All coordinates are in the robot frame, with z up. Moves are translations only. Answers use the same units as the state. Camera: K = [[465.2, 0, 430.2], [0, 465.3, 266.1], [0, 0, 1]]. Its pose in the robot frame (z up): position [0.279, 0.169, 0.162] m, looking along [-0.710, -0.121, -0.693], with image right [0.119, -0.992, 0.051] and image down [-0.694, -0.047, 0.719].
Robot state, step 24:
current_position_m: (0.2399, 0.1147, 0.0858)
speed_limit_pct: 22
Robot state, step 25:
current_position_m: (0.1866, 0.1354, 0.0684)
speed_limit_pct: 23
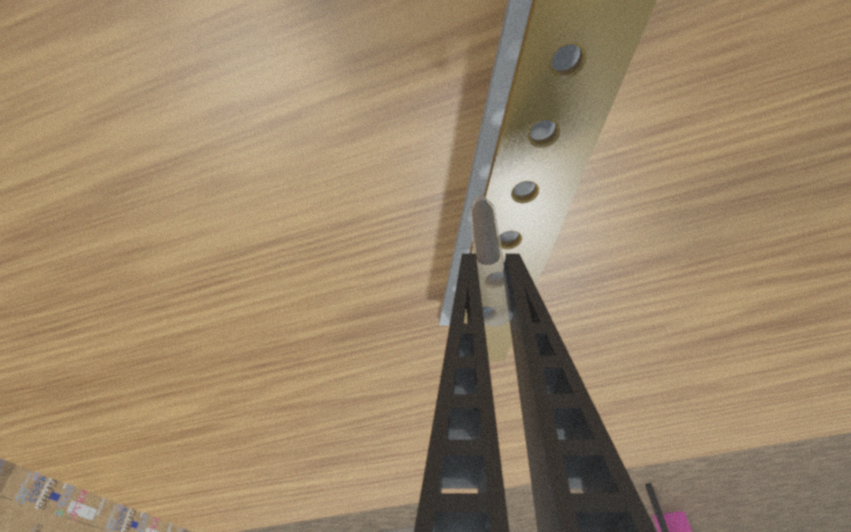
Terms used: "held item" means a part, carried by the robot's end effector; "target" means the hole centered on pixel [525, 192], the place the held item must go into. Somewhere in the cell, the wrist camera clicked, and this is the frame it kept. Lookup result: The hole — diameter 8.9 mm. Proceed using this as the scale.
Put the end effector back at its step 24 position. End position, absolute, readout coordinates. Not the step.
(0.2399, 0.1147, 0.0858)

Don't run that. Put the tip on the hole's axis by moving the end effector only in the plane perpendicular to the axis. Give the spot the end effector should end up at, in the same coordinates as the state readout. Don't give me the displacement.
(0.1841, 0.1175, 0.0684)
